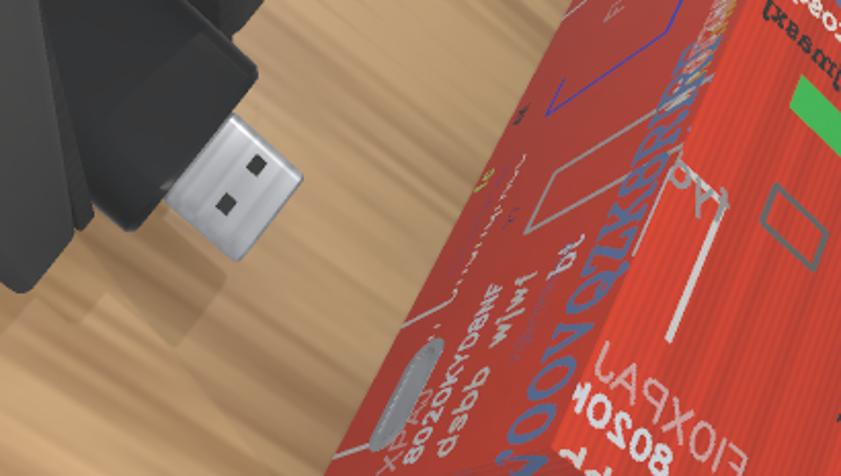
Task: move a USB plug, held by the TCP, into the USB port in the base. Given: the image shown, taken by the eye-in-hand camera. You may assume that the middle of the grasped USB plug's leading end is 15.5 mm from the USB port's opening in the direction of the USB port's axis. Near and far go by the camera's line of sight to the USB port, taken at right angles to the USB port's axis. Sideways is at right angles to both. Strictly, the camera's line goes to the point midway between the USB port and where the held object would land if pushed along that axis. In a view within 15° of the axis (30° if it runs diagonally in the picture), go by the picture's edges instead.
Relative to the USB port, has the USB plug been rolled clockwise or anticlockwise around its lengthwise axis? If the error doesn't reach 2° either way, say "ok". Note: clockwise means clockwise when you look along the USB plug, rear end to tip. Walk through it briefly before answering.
Across its tip, its midline runs from (238, 263) to (303, 177)
Matched to the USB port, that would run from (242, 260) to (299, 181)
So it's rolled about 12° clockwise
=> clockwise
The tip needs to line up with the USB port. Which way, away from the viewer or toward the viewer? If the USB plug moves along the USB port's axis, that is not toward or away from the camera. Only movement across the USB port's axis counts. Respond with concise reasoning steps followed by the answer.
Tip at (271, 220), USB port at (406, 394)
Gap along the axis ≈ 15.5 mm
Pushed straight in, it lands at (430, 345)
Its miss has a component of 12.0 px away from the viewer
Scale that way ≈ 4.53 px/mm
Offset = 12.0 / 4.53 = 2.6 mm
=> toward
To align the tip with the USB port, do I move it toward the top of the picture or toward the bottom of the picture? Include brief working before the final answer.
Tip at (271, 220), USB port at (406, 394)
Gap along the axis ≈ 15.5 mm
Pushed straight in, it lands at (430, 345)
Its miss has a component of 53.6 px toward the top of the picture
Scale that way ≈ 13.6 px/mm
Offset = 53.6 / 13.6 = 3.9 mm
=> down
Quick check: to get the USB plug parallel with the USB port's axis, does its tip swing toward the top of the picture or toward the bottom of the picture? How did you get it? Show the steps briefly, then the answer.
Tip at (271, 220)
10 mm back along its center line: (164, 125)
If it were straight, that would be at (159, 132)
The difference has a component of 8.5 px toward the top of the picture
At about 14.69 px/mm, that's 8.5 / 14.69 = 0.6 mm
Its rear end leans asin(0.6 / 10) = 3° that way, so its tip points toward the bottom of the picture
=> up
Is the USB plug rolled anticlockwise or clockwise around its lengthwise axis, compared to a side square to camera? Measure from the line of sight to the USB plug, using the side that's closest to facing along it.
anticlockwise
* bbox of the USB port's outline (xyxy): [377, 348, 435, 441]
